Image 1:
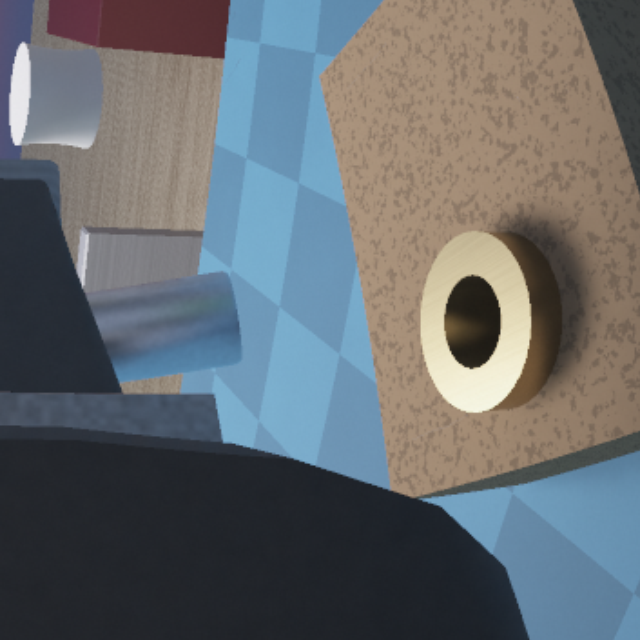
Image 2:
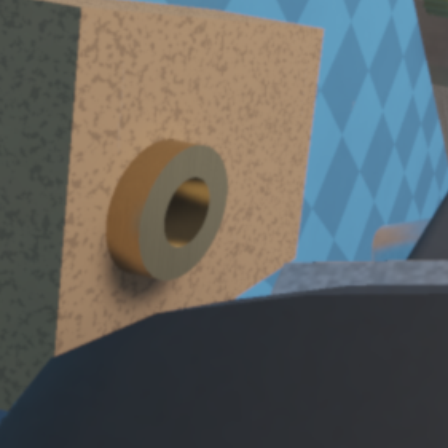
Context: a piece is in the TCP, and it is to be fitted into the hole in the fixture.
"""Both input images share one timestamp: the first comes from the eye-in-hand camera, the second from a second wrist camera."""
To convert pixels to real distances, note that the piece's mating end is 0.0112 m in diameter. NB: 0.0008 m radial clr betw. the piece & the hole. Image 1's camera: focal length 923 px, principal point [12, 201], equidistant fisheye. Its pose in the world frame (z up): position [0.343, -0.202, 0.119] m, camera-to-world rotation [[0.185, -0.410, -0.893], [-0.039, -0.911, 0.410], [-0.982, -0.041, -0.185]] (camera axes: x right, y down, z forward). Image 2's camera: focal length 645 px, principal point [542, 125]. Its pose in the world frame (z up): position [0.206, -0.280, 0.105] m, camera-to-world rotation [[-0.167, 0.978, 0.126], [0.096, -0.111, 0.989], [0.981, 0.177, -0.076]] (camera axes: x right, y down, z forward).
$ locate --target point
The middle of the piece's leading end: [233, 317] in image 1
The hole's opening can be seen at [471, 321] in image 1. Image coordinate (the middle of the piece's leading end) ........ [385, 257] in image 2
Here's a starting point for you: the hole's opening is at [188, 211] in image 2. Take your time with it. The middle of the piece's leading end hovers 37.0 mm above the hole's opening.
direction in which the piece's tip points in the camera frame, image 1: [0.98, -0.16, -0.12]

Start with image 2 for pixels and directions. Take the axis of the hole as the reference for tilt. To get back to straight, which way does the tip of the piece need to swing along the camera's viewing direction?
Toward the camera
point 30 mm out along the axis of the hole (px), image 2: [347, 243]
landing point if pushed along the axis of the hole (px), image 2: [189, 217]
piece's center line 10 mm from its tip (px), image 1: [150, 330]

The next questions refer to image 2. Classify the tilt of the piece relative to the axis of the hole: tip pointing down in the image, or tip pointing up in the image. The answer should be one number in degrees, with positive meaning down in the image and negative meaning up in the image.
18

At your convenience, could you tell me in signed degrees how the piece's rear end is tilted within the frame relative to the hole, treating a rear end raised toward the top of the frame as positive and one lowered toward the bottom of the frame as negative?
+18°
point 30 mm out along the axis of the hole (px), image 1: [281, 325]

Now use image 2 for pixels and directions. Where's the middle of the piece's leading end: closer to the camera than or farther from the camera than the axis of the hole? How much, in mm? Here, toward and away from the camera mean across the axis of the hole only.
farther, 1.1 mm

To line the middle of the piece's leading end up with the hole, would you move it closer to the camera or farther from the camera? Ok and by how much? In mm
closer, 1.1 mm

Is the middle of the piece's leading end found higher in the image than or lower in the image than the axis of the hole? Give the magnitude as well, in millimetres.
lower, 1.0 mm

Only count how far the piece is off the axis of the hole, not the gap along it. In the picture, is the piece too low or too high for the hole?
It's too low in the picture.
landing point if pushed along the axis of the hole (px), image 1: [476, 313]

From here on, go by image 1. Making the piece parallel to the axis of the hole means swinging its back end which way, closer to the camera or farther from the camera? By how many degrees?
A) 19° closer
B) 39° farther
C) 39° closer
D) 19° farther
A

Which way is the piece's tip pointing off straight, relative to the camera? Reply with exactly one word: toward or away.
toward

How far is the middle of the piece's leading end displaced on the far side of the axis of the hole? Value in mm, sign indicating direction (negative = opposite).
-1.1

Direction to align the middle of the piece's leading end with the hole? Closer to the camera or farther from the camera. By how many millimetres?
farther, 1.1 mm

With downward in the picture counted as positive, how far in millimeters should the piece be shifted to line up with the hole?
+1.1 mm
